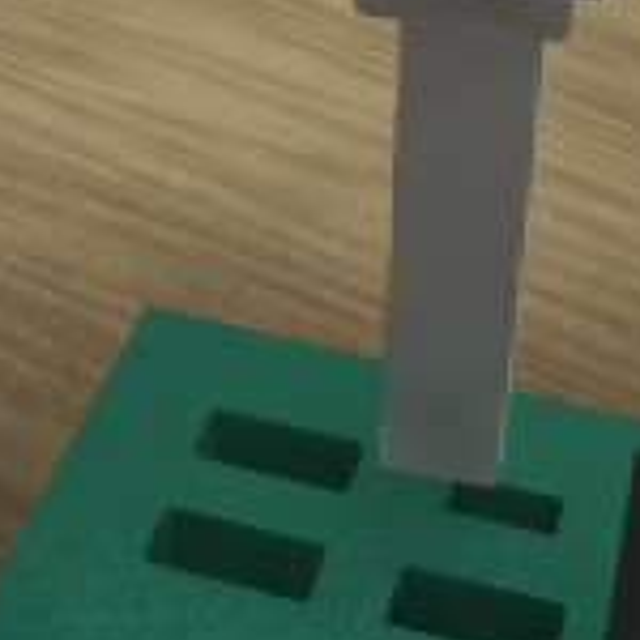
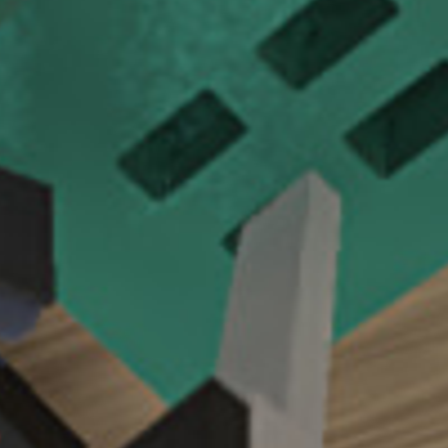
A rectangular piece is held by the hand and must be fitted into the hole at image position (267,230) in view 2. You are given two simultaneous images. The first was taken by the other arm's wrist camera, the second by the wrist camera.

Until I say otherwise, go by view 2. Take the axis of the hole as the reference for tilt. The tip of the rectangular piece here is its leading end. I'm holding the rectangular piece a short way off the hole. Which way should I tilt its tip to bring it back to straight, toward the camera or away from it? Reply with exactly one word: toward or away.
toward

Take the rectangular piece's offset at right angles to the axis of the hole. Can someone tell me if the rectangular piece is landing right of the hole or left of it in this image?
It's landing right of it.

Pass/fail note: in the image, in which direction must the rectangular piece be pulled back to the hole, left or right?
Left

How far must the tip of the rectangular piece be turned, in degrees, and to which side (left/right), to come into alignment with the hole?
3.4 degrees, right

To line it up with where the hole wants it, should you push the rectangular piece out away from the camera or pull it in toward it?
Push out
